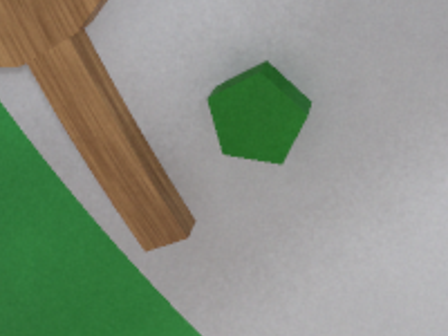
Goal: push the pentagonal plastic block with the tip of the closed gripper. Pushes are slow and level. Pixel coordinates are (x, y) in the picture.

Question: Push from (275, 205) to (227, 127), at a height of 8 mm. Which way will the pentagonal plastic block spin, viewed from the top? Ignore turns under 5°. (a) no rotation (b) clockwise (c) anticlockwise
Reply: b
